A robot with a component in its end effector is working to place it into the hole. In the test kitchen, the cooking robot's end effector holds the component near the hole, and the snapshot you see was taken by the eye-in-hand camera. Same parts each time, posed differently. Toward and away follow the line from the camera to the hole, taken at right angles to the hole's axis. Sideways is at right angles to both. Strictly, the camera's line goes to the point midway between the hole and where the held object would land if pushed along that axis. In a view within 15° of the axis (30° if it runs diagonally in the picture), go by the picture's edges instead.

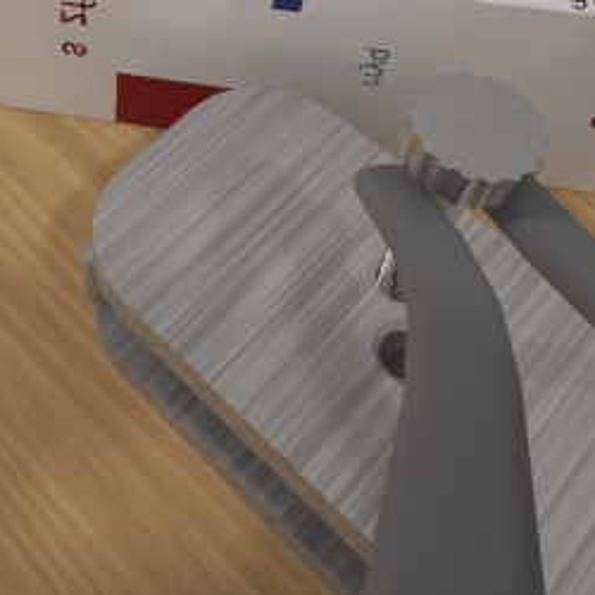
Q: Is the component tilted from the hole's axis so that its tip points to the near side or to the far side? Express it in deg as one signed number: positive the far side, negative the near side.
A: 0

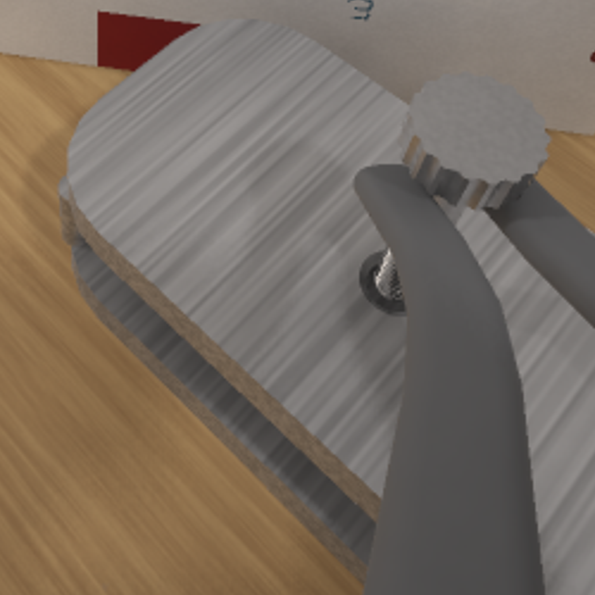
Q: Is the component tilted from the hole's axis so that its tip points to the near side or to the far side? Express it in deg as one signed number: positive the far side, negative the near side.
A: 0

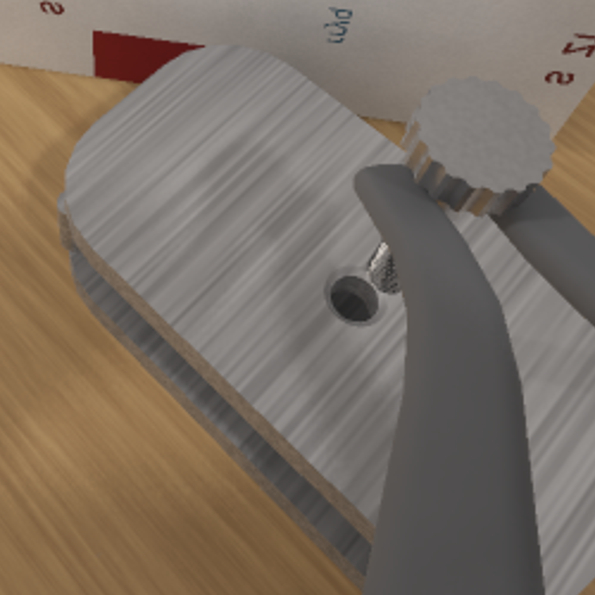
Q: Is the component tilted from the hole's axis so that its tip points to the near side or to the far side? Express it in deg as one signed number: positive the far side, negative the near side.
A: -2

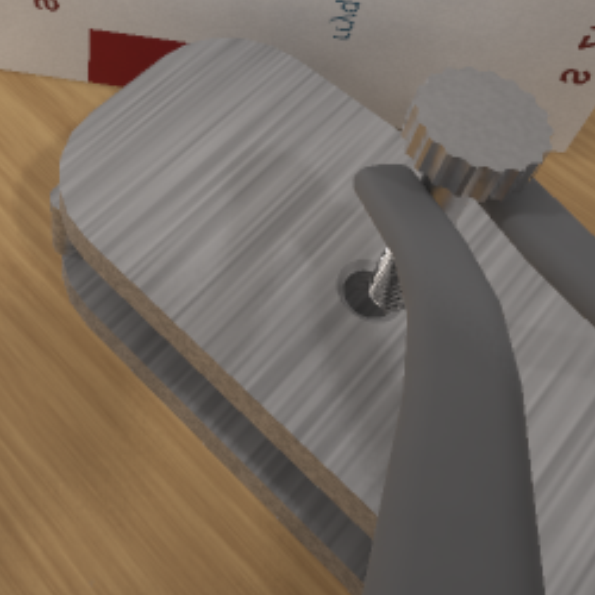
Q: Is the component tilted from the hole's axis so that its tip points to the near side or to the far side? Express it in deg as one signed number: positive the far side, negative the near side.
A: -4

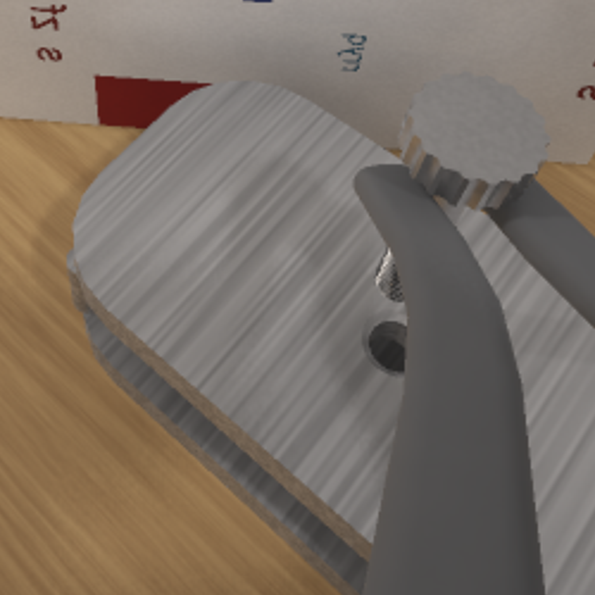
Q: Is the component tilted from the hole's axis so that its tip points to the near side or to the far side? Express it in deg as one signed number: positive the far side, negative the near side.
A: -2

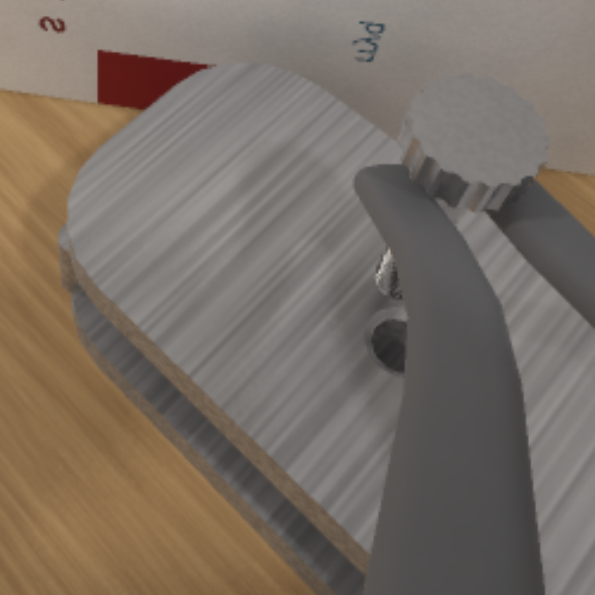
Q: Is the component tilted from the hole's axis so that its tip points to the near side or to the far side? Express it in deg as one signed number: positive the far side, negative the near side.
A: 1

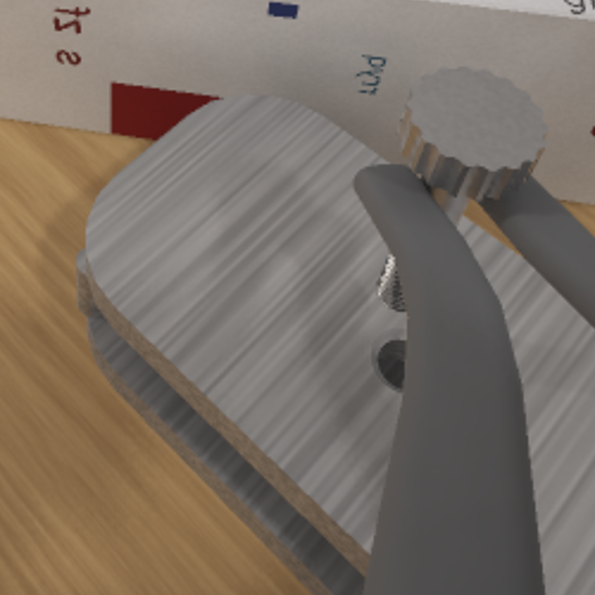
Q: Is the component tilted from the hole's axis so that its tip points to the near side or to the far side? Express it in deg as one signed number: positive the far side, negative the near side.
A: -2

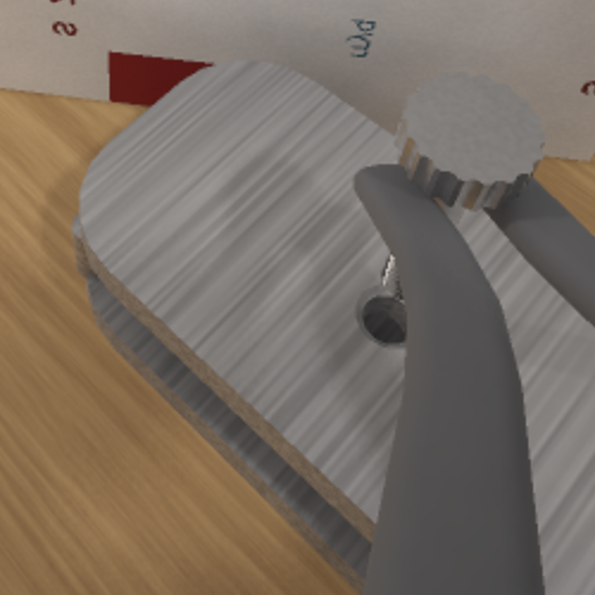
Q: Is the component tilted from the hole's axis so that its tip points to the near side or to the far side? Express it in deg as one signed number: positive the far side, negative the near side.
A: 0
